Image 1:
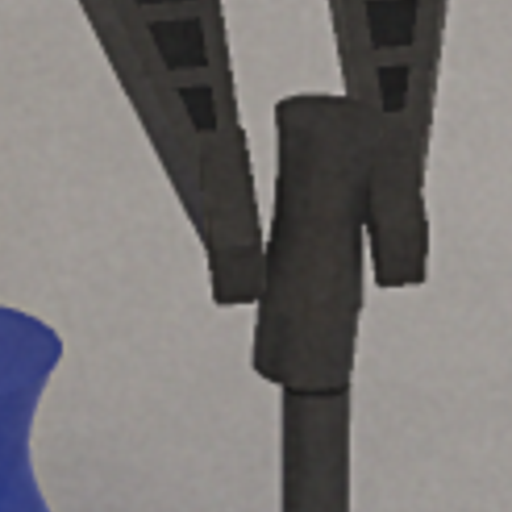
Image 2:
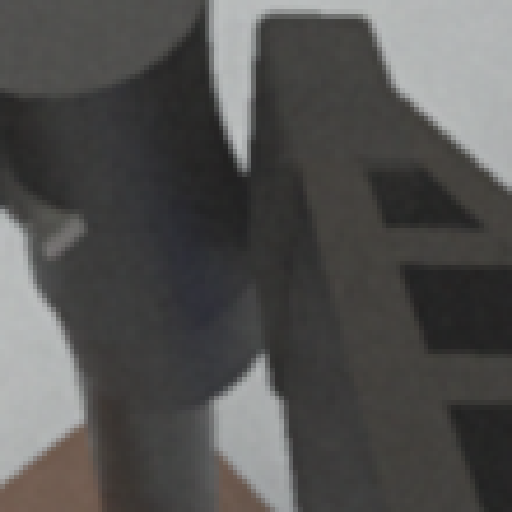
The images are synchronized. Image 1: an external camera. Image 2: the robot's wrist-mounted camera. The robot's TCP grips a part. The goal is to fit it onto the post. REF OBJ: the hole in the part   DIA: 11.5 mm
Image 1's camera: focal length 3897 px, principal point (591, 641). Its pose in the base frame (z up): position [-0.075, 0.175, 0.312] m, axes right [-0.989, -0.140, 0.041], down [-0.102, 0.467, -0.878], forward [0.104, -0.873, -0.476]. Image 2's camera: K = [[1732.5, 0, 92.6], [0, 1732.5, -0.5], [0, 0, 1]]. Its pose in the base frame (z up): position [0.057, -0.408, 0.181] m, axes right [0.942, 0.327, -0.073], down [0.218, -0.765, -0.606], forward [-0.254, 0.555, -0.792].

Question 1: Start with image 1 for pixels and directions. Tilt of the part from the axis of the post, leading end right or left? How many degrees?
left, 6°
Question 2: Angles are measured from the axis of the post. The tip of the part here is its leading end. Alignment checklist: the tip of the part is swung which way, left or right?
left
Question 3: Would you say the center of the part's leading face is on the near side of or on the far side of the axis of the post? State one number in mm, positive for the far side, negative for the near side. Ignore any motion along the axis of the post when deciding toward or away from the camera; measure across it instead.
-0.2
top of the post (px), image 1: (315, 383)
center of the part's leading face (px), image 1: (301, 369)
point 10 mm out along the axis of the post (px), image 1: (316, 323)
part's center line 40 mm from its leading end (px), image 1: (329, 121)
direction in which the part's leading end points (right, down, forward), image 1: [-0.14, 0.88, 0.46]
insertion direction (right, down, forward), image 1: [-0.04, 0.88, 0.48]
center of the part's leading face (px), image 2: (168, 316)
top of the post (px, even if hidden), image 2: (140, 331)
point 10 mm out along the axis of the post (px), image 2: (133, 266)
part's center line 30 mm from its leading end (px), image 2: (100, 87)
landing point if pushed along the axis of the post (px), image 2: (169, 331)
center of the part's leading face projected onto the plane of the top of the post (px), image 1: (301, 384)
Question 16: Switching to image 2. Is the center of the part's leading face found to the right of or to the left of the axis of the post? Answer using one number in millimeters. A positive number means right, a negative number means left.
2.2
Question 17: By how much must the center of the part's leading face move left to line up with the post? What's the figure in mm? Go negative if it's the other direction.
2.2
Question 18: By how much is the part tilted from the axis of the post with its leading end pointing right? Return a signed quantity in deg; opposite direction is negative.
6
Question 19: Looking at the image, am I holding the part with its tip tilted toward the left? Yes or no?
No
